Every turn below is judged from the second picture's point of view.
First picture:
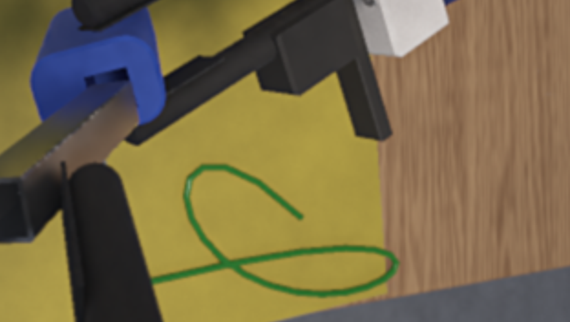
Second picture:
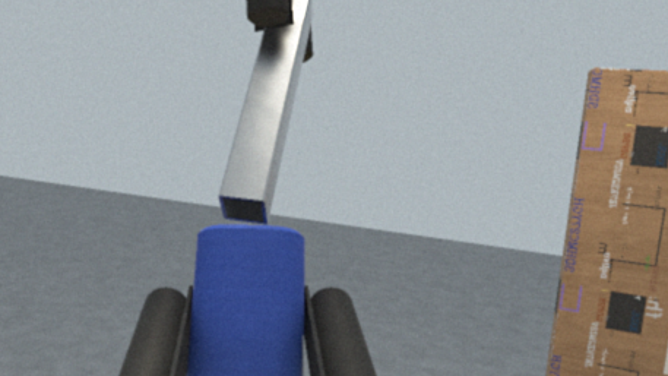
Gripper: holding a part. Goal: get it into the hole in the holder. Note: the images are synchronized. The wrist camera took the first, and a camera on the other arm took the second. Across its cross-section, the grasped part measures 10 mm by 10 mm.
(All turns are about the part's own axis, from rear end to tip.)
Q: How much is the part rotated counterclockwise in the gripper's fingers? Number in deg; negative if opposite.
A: -10.6
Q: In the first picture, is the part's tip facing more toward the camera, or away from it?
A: Away
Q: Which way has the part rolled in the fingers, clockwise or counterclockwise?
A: Clockwise
